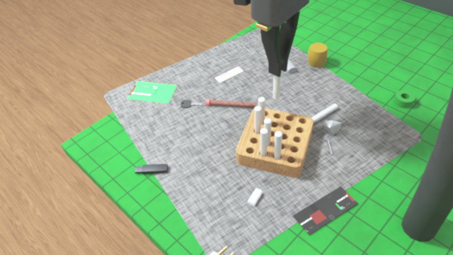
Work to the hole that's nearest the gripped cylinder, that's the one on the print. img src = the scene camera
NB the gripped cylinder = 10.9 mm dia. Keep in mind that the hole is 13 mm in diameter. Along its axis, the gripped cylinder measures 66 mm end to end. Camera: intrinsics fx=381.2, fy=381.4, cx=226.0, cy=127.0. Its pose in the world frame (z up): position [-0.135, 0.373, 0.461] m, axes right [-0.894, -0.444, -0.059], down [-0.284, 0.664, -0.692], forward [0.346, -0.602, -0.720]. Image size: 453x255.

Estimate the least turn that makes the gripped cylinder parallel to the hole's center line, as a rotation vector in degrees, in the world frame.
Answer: [-6, -2, 0]

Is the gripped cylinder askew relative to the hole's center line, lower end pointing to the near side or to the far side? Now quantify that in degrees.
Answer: 6° to the near side

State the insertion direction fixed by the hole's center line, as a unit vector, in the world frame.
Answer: [0.00, 0.00, -1.00]

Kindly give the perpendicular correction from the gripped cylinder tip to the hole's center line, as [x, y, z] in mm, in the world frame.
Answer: [-5.5, 4.6, 0.0]

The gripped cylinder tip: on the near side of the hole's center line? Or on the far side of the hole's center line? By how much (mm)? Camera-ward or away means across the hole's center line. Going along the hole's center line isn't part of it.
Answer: Can't tell exactly from this view: somewhere between 1.0 mm to the far side and 12.0 mm to the far side. I'd look again from closer, or from another side.

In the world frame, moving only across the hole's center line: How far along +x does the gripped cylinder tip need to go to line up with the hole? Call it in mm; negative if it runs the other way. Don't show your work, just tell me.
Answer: -5.5
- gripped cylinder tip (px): [276, 97]
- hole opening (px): [277, 115]
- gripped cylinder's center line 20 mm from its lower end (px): [276, 87]
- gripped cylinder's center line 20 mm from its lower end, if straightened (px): [276, 88]
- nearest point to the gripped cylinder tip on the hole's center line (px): [278, 100]
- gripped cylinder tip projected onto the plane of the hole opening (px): [275, 113]
